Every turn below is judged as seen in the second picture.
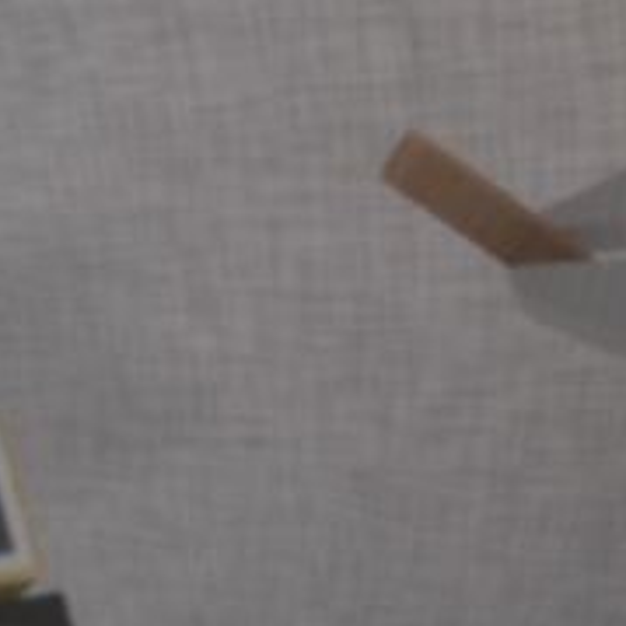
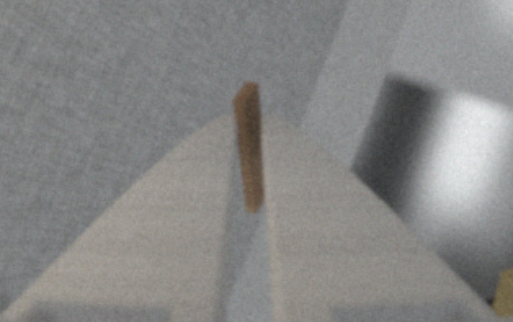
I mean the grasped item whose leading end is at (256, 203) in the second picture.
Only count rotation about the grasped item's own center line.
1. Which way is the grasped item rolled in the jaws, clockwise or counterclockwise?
clockwise
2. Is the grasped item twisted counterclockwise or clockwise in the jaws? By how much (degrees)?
27° clockwise
